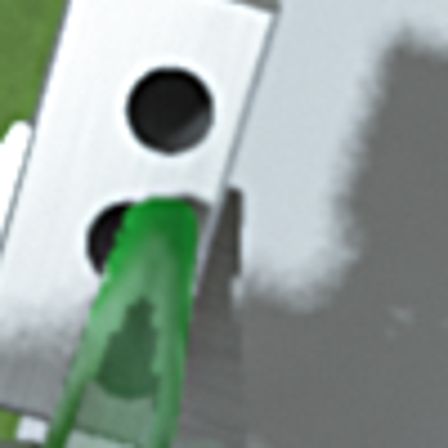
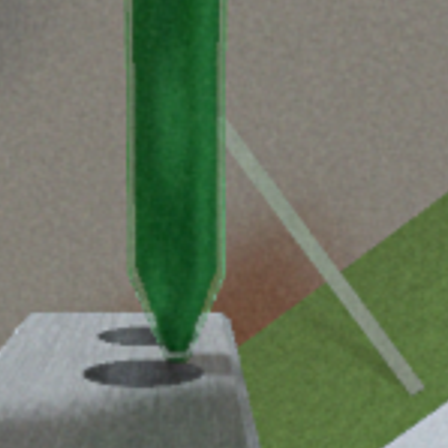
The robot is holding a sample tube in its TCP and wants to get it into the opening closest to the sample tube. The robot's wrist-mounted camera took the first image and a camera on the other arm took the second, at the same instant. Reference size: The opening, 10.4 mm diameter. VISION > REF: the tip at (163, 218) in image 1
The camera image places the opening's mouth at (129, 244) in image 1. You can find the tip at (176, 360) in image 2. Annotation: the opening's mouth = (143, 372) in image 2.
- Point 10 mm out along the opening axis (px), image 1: (123, 264)
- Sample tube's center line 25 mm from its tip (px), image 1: (151, 268)
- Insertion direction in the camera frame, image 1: [-0.02, -0.18, 0.98]
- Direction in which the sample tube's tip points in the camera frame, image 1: [-0.02, -0.17, 0.99]
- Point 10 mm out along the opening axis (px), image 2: (141, 256)
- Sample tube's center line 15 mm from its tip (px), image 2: (176, 190)
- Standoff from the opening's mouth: 0.2 mm
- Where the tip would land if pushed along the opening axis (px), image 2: (176, 362)
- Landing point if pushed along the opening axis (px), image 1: (163, 218)
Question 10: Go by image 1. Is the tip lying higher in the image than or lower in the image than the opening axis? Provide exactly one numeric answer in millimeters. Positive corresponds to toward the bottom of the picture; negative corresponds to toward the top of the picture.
-3.1
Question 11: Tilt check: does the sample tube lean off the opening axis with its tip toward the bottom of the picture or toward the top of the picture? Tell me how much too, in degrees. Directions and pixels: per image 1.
0°
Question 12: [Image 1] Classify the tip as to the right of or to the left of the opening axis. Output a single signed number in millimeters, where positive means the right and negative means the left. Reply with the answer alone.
+3.9
